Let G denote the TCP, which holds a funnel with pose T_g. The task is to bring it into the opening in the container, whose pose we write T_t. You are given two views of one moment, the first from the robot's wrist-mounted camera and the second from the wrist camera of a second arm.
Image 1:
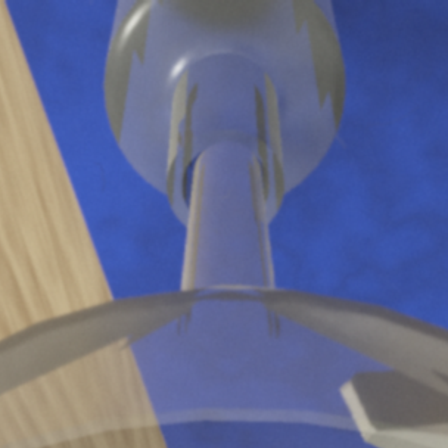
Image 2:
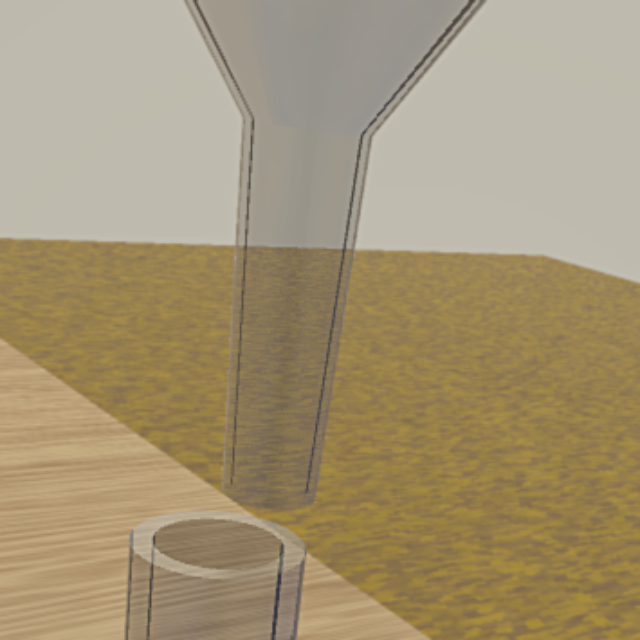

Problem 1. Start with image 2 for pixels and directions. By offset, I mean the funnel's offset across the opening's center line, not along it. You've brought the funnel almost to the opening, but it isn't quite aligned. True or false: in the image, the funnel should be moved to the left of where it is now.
True
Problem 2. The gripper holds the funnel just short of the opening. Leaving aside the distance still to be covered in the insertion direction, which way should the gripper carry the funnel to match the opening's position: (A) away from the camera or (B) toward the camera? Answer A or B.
B
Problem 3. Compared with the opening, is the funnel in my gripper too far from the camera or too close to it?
It's too far from the camera.
